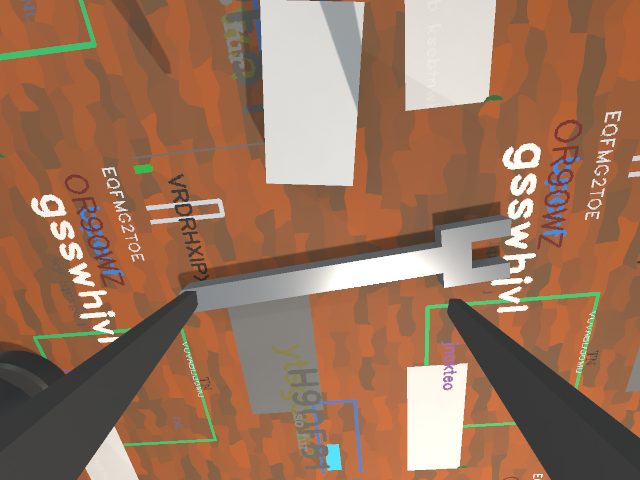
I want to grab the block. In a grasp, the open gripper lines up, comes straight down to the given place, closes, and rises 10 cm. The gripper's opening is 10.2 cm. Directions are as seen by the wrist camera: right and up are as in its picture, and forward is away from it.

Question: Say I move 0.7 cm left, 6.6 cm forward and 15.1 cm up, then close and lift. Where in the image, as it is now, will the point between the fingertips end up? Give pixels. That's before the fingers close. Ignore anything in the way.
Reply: [309, 46]

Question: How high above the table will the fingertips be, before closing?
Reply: 1.5 cm

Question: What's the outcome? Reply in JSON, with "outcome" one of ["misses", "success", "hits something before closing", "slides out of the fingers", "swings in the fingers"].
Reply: {"outcome": "success"}

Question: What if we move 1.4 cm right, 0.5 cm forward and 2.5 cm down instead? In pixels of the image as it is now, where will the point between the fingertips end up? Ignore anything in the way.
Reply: [354, 356]

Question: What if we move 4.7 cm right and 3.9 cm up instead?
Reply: [438, 204]
